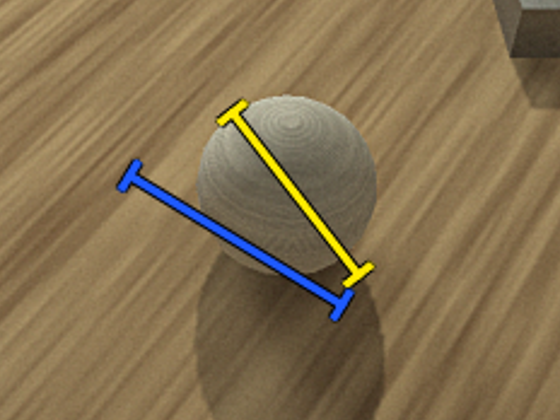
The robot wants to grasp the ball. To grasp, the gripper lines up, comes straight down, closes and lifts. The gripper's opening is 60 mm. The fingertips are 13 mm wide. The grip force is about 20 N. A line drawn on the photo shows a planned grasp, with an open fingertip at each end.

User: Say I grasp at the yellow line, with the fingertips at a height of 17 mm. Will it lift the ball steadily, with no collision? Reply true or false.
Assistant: true
